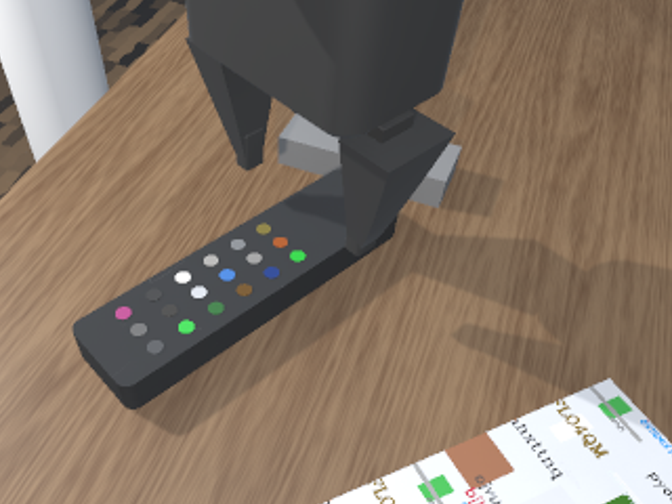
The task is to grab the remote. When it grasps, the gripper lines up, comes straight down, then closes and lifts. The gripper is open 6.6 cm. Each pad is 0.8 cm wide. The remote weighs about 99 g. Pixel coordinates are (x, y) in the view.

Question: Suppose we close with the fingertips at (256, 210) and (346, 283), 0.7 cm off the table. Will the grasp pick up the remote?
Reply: Yes
